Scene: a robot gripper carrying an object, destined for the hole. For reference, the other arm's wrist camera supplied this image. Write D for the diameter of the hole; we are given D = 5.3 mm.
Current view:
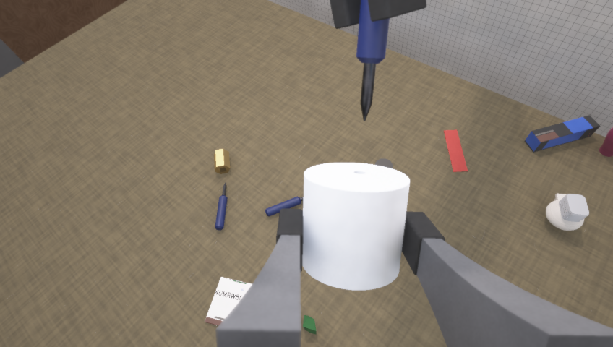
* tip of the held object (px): [364, 120]
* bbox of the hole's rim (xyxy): [353, 170, 365, 174]
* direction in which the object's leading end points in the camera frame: [-0.03, 0.93, 0.36]
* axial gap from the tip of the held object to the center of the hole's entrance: 22 mm
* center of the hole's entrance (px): [359, 172]
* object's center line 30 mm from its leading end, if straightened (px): [370, 42]
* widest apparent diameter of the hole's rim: 12 px
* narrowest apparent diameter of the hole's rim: 3 px
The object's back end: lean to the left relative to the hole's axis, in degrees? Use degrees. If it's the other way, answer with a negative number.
-1
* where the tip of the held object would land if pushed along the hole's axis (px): [360, 173]
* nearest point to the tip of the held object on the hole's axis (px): [363, 120]
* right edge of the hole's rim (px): [365, 173]
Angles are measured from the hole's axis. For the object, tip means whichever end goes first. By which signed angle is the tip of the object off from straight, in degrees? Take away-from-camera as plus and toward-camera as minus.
+5°
